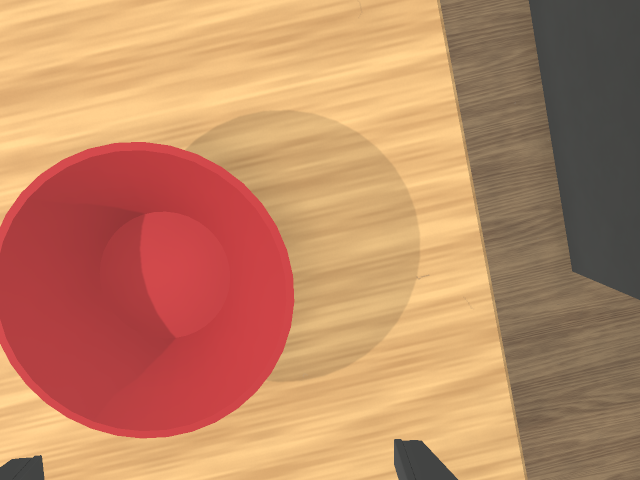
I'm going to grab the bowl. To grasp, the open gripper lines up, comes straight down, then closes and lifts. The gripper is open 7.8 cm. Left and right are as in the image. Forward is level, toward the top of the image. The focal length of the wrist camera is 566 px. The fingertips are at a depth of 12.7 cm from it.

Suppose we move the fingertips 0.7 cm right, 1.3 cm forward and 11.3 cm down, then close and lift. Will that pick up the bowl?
No

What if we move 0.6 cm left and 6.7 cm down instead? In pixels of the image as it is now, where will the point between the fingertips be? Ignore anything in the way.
(231, 355)

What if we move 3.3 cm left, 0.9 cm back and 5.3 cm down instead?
(140, 399)

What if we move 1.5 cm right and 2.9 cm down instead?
(290, 403)
